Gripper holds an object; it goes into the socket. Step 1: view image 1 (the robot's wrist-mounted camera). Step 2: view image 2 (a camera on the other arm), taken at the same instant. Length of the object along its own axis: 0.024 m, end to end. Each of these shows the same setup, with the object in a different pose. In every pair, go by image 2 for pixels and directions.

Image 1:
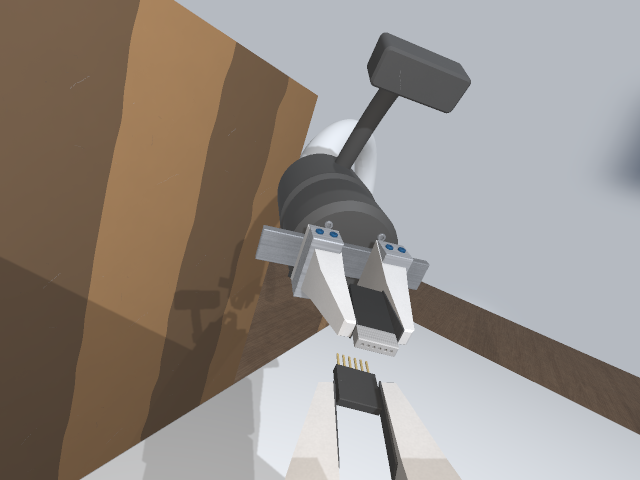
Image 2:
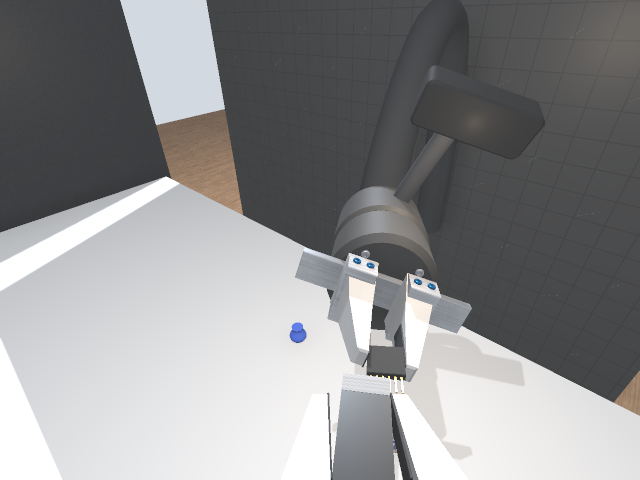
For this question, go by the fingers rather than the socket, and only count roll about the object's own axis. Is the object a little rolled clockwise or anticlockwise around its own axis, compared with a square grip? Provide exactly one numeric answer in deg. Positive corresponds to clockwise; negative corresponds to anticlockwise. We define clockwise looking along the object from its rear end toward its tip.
+19
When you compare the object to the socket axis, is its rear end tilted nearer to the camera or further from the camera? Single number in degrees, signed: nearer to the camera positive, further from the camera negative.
+2
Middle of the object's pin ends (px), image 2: (386, 391)
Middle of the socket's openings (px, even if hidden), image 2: (365, 379)

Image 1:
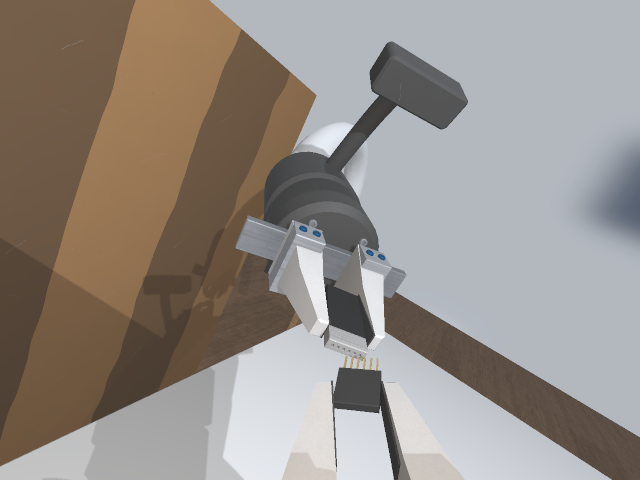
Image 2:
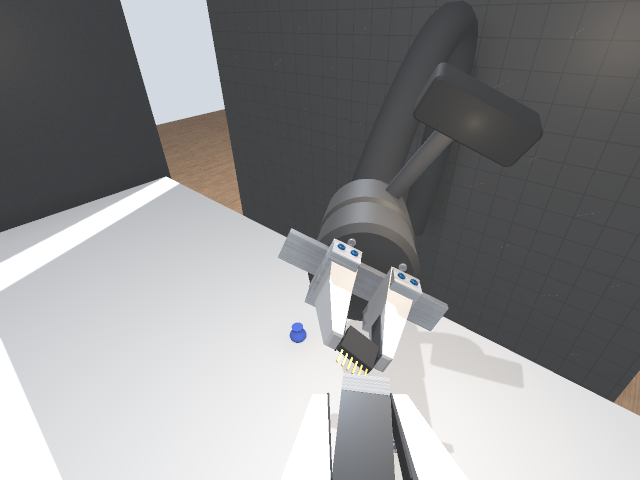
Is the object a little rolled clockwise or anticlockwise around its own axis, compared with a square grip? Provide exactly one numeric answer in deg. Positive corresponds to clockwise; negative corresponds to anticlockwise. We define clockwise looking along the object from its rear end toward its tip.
-6
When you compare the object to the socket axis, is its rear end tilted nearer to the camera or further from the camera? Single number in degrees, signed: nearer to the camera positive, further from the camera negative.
-5
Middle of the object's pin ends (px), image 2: (349, 371)
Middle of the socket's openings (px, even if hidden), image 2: (365, 379)

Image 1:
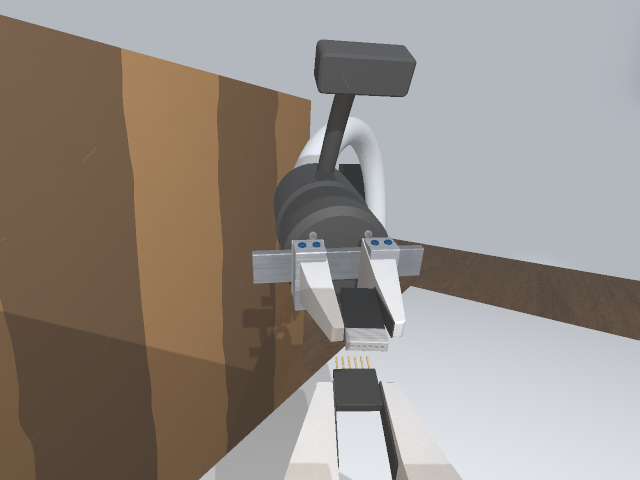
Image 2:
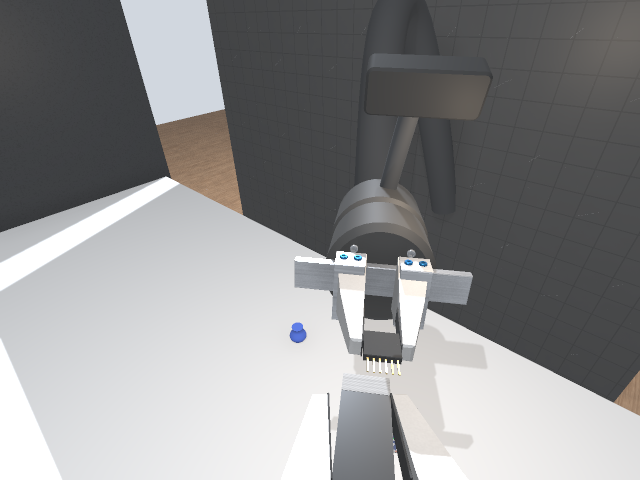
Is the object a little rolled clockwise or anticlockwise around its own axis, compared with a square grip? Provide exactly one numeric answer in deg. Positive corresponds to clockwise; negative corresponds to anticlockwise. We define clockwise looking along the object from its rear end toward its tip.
0
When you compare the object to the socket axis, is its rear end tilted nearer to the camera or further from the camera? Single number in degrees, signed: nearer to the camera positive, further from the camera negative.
0
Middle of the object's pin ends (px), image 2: (383, 373)
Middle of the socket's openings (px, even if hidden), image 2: (365, 379)
